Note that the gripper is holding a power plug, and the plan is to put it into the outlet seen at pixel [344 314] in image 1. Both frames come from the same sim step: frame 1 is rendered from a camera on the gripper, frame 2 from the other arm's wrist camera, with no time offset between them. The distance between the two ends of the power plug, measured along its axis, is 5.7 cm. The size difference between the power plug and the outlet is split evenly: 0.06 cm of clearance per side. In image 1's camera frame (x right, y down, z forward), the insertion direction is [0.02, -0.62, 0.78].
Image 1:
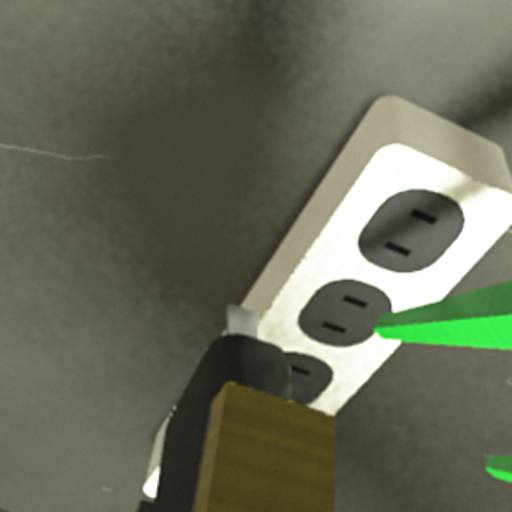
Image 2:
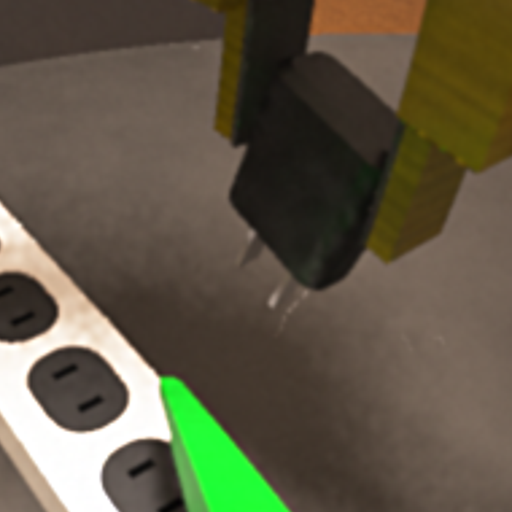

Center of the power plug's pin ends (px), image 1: (230,331)
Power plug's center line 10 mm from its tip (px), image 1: (228,364)
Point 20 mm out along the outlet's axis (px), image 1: (344,372)
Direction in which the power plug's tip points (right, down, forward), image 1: [-0.09, -0.47, 0.88]
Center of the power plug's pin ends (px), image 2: (262,280)
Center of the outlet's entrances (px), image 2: (77,387)
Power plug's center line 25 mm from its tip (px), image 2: (298,212)
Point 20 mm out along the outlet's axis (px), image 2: (76,338)
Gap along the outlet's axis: 37 mm
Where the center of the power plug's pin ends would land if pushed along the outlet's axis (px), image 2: (237,377)
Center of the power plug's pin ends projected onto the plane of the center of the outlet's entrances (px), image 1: (249,218)

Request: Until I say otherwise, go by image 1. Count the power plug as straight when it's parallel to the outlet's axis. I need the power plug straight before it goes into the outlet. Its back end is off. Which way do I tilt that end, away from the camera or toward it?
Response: Away from the camera.

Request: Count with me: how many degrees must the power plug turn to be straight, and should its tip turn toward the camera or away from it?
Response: 10.8 degrees, toward the camera.

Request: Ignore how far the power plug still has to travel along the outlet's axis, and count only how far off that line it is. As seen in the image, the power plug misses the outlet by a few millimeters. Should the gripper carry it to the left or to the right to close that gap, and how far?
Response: To the right, 27 mm

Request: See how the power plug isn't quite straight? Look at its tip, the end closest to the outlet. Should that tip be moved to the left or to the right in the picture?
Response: Right

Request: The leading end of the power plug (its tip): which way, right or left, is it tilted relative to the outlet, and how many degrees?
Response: Left, 5.1°

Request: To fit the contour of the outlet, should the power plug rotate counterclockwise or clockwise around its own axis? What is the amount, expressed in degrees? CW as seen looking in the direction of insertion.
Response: 0.0°

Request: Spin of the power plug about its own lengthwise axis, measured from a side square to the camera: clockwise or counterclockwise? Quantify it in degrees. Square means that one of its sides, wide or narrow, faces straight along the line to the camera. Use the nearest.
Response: Clockwise, 20.4°

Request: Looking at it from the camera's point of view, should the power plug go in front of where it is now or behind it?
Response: behind

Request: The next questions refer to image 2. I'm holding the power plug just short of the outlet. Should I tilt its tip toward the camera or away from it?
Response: Toward the camera.

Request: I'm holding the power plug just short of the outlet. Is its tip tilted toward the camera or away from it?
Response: Away from the camera.
